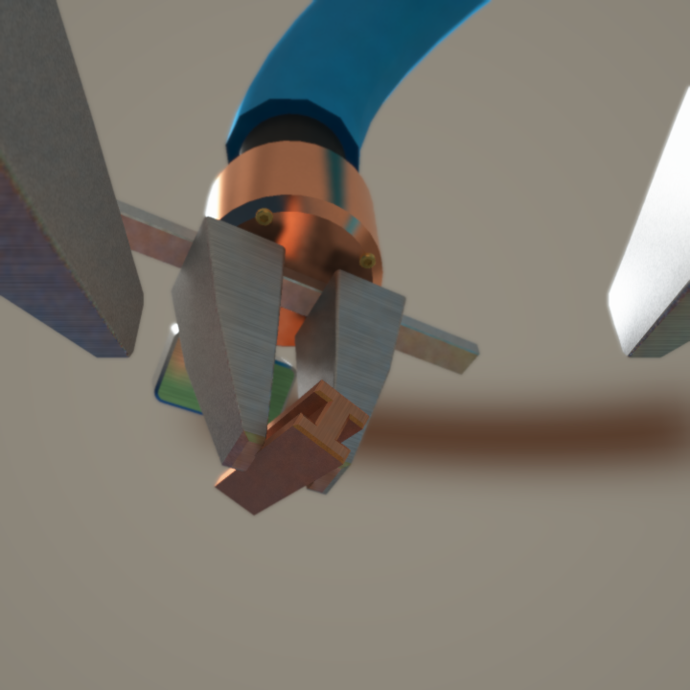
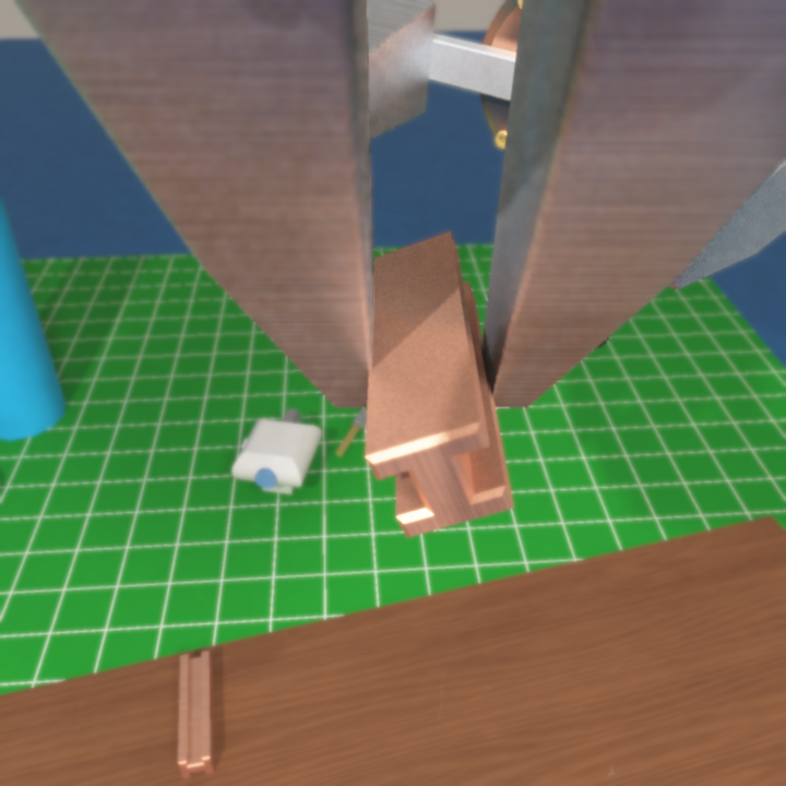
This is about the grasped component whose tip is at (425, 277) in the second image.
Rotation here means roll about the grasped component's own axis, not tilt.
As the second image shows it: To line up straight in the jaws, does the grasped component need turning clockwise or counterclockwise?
clockwise

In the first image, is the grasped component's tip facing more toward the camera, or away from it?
toward

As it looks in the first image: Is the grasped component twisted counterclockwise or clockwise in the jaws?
clockwise
